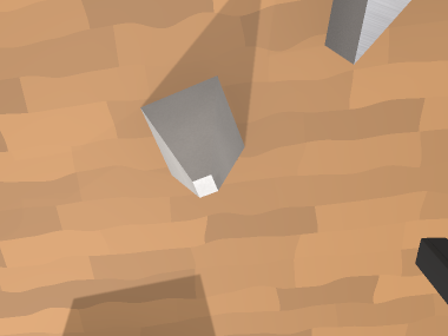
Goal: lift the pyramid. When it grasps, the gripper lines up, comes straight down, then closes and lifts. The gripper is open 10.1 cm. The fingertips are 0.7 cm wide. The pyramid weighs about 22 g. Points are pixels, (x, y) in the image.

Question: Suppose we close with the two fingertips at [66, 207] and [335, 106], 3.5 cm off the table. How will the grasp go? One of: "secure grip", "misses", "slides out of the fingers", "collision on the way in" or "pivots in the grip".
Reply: secure grip
